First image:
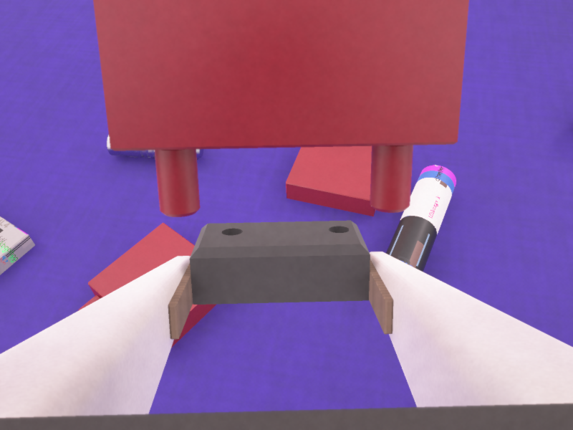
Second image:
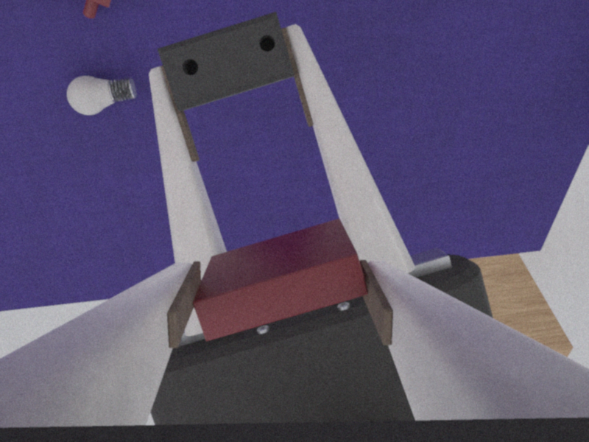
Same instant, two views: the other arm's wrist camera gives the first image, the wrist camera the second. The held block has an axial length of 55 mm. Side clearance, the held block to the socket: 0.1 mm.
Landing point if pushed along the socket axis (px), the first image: (288, 373)
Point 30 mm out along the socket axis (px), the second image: (220, 48)

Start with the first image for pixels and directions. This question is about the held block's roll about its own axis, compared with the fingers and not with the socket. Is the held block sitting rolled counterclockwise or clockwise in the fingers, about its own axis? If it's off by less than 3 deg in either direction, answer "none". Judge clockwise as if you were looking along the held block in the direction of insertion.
Counterclockwise
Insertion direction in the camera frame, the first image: [0.02, 0.95, 0.30]
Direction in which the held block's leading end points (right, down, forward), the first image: [0.02, 0.95, 0.30]
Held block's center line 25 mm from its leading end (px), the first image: (282, 34)
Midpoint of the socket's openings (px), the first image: (285, 230)
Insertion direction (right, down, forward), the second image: [-0.03, -0.22, 0.98]
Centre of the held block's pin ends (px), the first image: (285, 210)
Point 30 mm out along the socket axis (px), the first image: (283, 128)
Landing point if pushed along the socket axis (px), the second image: (280, 227)

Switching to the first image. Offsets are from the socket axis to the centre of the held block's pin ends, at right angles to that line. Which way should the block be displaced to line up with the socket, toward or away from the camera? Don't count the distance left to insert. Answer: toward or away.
away

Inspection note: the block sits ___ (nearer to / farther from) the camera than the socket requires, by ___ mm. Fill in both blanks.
Nearer to, 71.7 mm
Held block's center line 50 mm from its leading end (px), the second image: (280, 291)
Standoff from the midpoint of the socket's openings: 28.4 mm
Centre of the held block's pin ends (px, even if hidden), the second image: (280, 244)
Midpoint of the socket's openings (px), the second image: (228, 55)
